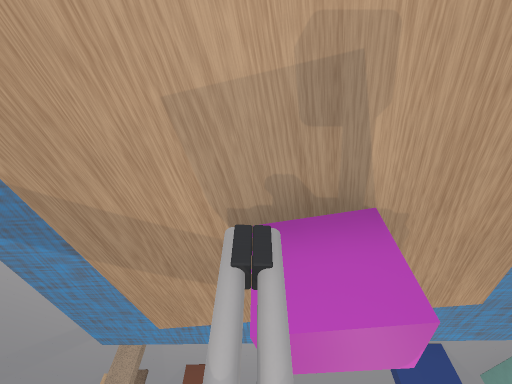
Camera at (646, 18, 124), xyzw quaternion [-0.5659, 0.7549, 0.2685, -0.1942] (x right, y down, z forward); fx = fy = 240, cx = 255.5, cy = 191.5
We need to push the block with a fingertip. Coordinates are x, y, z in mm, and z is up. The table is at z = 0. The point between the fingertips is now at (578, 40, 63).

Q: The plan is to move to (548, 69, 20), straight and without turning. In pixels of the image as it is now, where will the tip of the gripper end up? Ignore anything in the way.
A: (224, 222)

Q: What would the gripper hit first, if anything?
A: Nothing

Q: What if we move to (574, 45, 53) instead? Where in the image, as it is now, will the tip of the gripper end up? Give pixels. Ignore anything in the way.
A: (246, 226)

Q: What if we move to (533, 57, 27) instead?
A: (250, 242)

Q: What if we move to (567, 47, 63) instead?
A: (244, 256)

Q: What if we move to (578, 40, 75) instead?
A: (251, 263)
